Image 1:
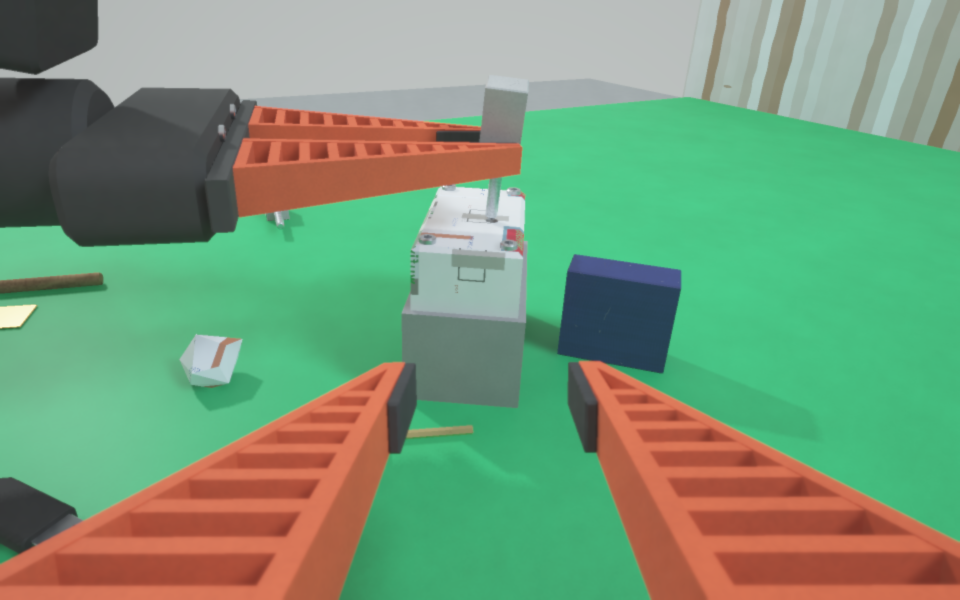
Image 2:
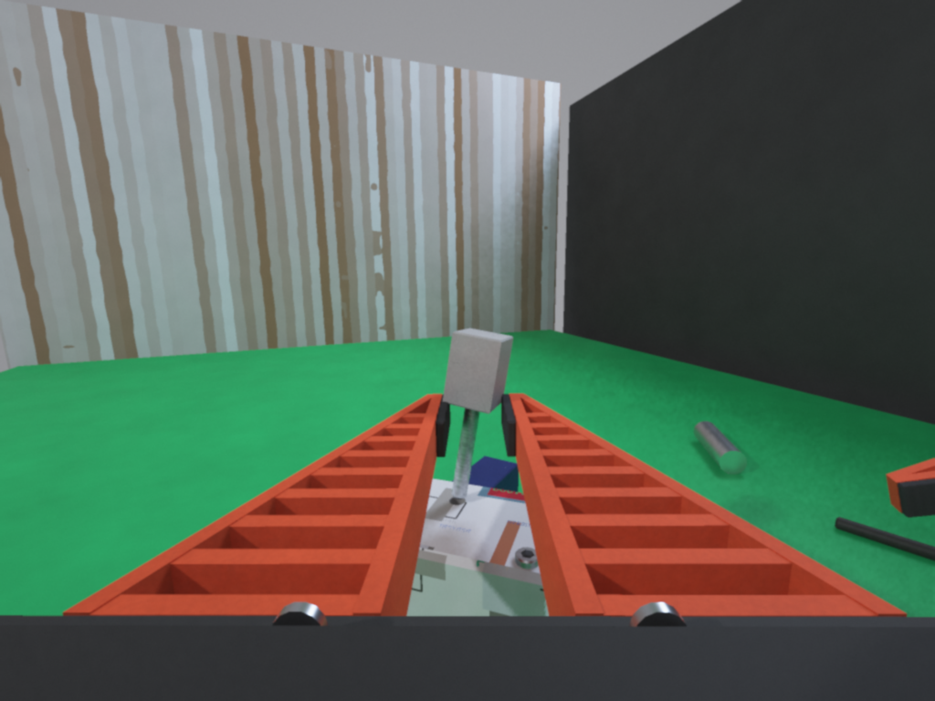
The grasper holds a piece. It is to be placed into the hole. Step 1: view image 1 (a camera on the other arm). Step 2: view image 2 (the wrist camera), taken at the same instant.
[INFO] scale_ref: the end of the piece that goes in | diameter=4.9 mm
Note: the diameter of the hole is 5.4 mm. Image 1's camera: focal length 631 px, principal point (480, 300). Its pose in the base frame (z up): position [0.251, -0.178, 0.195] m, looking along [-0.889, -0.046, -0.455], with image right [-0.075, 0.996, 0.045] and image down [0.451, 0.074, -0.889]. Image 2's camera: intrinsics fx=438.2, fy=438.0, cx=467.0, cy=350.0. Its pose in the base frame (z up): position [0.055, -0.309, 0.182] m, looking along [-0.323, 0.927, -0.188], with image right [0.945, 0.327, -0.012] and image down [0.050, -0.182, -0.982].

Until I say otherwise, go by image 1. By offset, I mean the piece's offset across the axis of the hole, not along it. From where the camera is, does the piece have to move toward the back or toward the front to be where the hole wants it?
back
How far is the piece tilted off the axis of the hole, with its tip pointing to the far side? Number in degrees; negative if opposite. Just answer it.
+8
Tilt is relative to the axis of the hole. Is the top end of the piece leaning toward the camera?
Yes
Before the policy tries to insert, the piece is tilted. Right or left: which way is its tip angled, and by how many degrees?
Left, 4 degrees
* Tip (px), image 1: (490, 216)
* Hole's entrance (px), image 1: (491, 220)
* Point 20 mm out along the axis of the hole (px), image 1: (494, 172)
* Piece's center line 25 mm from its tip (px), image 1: (498, 158)
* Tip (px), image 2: (458, 496)
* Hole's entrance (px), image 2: (457, 500)
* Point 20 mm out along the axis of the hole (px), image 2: (456, 442)
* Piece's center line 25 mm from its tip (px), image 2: (470, 423)
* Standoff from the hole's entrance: 1.8 mm
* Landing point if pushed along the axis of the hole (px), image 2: (458, 501)
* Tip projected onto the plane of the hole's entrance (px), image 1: (490, 221)
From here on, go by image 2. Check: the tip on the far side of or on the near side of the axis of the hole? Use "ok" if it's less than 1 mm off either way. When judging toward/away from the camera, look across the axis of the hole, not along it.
ok
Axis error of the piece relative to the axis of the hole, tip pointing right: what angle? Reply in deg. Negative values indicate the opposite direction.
-9
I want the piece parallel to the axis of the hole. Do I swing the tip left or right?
Right
